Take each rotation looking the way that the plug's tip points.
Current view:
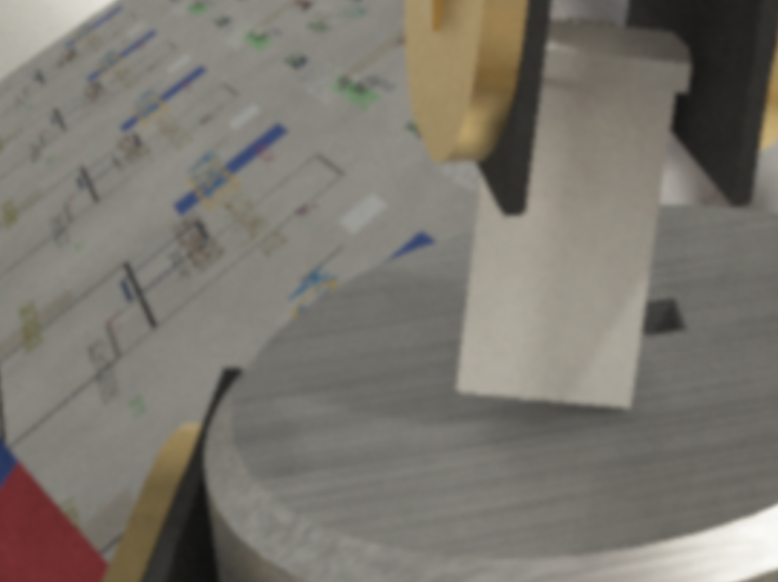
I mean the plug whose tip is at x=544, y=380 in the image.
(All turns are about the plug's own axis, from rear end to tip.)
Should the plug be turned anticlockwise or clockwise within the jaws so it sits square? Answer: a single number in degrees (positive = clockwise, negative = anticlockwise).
-18

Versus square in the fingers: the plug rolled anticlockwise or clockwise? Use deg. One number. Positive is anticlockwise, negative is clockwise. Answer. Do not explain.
-18
